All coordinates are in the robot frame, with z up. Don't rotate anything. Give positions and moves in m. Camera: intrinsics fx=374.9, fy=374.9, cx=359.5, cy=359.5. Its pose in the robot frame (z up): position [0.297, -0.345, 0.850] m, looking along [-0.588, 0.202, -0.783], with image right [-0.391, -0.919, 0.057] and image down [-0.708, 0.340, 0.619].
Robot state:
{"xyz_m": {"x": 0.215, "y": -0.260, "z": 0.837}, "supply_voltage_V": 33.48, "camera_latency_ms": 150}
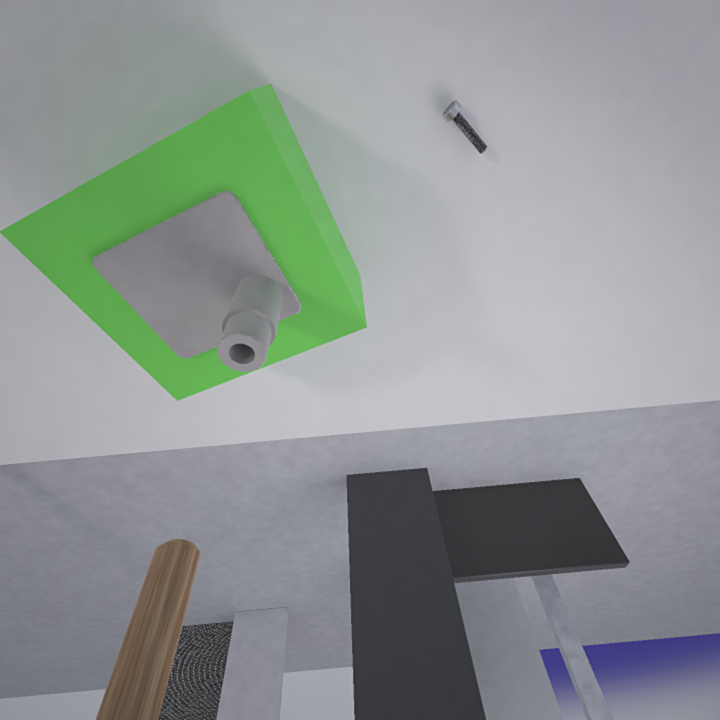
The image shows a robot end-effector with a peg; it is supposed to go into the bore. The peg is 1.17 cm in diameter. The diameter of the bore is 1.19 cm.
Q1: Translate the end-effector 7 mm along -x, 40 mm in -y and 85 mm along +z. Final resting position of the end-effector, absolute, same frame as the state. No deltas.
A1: {"x": 0.208, "y": -0.300, "z": 0.922}
